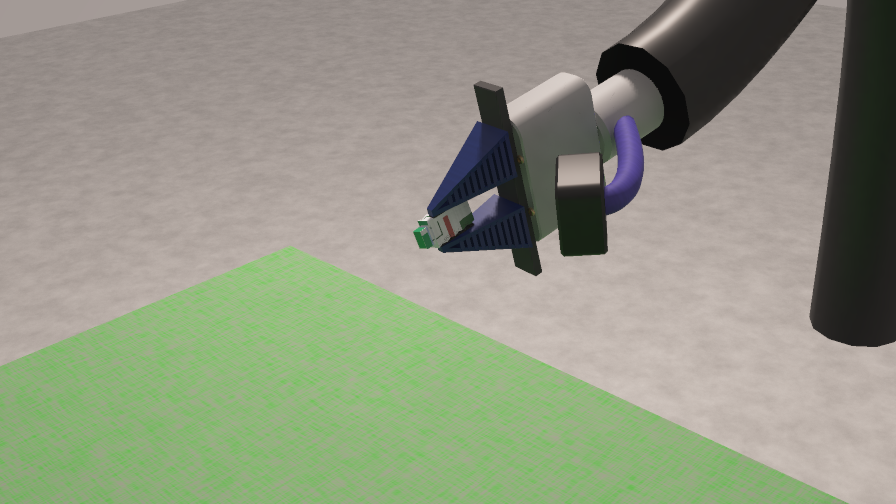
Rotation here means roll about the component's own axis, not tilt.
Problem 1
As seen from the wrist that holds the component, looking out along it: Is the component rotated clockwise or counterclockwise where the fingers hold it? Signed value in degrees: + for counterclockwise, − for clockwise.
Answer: -13
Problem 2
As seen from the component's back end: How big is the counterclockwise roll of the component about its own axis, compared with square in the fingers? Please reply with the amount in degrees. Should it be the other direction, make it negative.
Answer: -13
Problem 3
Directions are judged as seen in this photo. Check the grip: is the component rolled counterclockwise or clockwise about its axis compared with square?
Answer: counterclockwise
